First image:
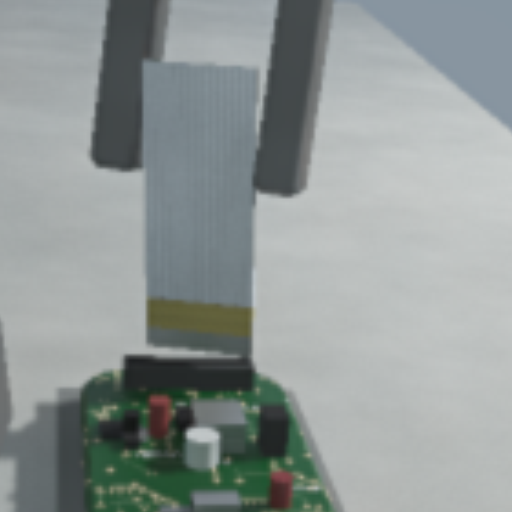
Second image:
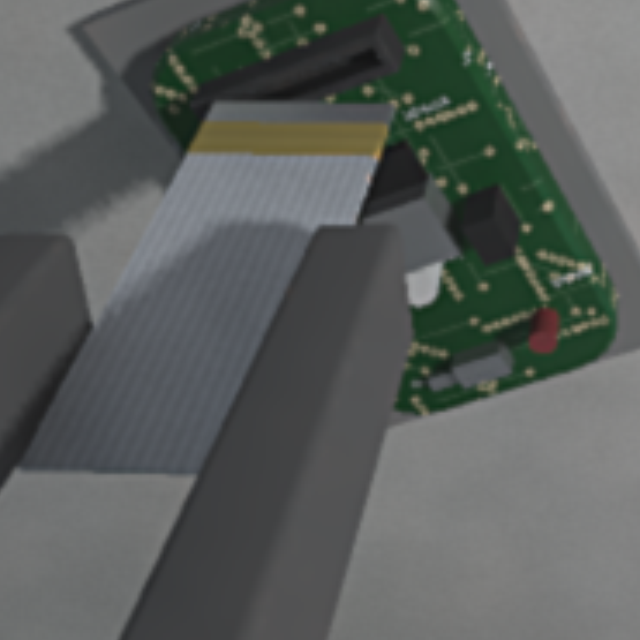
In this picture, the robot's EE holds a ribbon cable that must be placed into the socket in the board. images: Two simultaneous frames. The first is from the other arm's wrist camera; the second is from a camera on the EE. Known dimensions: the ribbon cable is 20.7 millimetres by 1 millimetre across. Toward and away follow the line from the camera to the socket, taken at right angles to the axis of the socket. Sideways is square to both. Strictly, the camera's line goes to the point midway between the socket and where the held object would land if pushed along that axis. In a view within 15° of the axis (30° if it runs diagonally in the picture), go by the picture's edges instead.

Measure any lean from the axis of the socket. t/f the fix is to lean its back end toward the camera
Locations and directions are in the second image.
true

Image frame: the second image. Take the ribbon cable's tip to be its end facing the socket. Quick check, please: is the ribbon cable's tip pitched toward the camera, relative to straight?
Yes

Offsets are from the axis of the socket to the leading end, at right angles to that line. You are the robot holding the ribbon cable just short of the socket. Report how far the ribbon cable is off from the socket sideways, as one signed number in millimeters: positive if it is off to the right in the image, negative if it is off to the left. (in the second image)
+2.0 mm

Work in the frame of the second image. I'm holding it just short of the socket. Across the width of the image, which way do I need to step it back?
To the left.

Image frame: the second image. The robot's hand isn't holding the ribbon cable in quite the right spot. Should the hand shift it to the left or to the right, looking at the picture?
It should shift it to the left.

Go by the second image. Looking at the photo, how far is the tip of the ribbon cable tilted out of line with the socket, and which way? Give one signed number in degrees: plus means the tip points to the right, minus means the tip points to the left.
2°

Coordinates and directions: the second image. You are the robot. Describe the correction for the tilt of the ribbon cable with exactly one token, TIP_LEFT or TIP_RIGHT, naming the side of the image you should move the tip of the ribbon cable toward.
TIP_LEFT

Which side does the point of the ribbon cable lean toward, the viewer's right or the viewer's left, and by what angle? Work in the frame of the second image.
The viewer's right, 2°

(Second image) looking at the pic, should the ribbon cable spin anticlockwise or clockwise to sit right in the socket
anticlockwise

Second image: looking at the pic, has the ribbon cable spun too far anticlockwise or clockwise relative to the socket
clockwise
